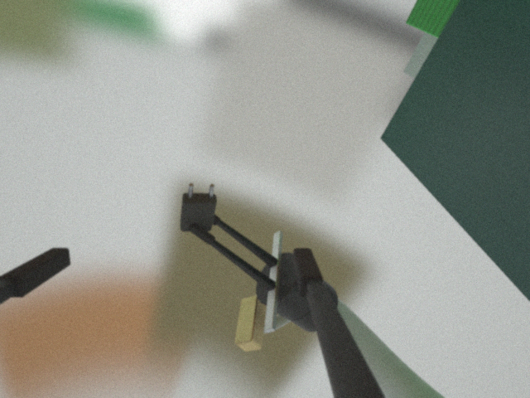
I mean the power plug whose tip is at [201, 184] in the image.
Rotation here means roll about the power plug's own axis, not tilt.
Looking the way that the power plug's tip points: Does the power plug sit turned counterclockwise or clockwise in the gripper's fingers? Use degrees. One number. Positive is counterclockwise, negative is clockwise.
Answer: -18

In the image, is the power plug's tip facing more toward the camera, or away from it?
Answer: Toward
